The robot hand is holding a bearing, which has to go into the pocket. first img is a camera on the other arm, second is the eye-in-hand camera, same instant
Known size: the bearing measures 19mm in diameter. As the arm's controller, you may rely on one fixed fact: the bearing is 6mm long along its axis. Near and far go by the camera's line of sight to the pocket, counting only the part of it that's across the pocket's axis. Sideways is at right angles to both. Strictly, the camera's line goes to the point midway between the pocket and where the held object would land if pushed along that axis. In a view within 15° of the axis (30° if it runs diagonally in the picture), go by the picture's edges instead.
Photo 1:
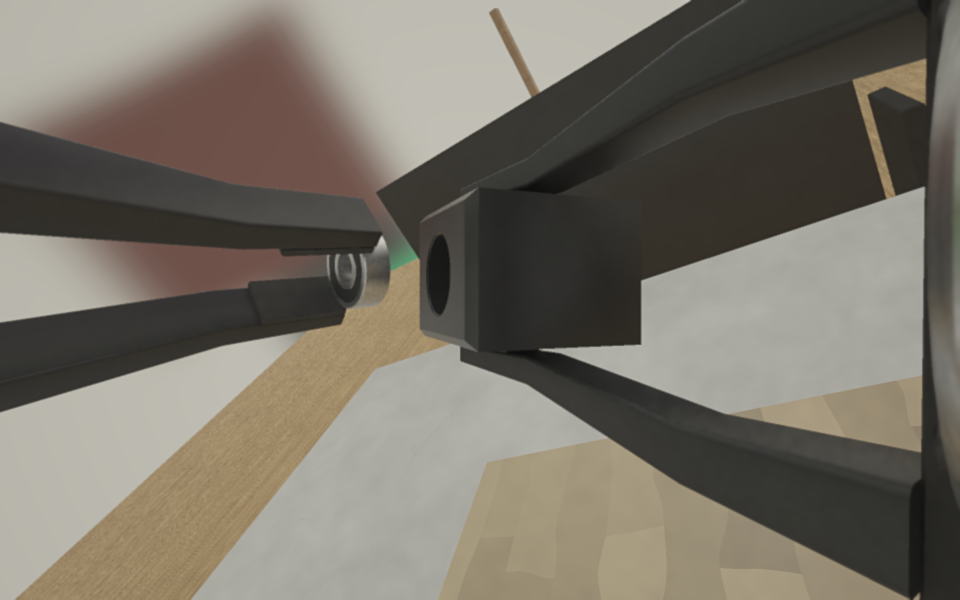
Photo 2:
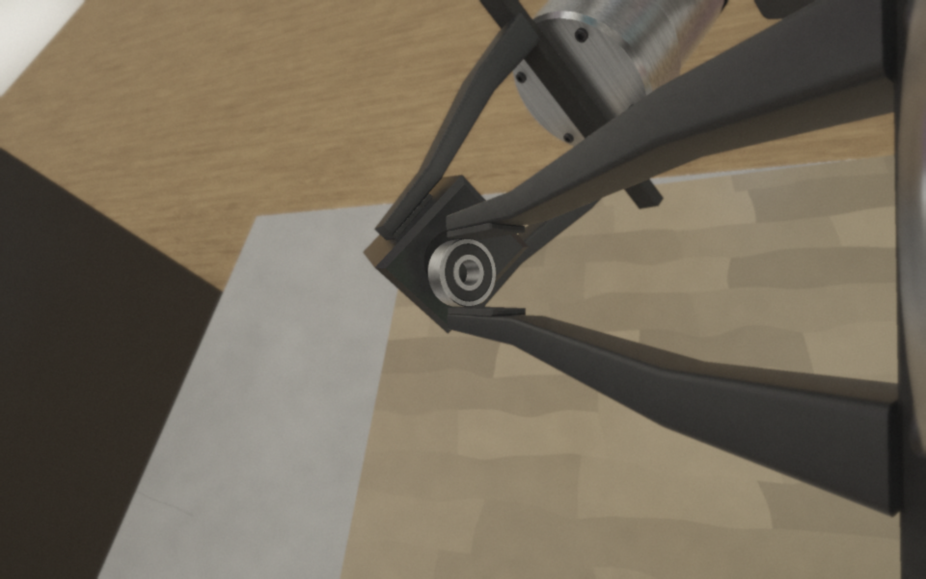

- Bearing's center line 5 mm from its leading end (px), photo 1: [349, 267]
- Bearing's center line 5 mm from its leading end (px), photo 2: [466, 272]
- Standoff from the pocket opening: 15.7 mm
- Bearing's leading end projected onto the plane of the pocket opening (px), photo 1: [432, 267]
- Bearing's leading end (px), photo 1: [369, 266]
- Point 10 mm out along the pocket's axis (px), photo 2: [464, 265]
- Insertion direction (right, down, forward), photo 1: [0.93, 0.00, 0.37]
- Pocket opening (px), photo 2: [455, 260]
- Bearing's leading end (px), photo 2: [456, 273]

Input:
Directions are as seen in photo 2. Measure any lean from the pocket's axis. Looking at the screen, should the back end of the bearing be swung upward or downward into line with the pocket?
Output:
downward

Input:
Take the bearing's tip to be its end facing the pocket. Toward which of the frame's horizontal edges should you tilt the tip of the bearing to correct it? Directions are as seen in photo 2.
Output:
Toward the top edge

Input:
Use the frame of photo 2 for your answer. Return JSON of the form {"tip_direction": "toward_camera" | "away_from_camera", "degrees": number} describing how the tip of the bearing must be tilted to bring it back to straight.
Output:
{"tip_direction": "away_from_camera", "degrees": 11}

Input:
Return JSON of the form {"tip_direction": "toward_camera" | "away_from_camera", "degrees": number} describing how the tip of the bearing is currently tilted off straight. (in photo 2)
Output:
{"tip_direction": "toward_camera", "degrees": 11}

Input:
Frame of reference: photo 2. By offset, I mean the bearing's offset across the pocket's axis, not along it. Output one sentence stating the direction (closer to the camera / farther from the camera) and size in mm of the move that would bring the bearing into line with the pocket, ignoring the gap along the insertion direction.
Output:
Move it 2.8 mm farther from the camera.
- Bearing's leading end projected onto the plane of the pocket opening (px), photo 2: [443, 265]
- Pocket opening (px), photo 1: [437, 274]
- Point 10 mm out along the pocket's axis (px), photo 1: [396, 273]

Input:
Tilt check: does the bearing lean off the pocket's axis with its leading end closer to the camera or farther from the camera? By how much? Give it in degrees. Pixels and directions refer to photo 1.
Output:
Farther, 20 deg

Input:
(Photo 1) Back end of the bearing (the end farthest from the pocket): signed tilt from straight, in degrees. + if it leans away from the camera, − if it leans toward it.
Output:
-20°

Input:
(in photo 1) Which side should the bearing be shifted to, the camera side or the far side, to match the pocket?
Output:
The camera side, 3.9 mm.

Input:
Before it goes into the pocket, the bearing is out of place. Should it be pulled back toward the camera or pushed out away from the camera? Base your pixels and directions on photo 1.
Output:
Pulled back
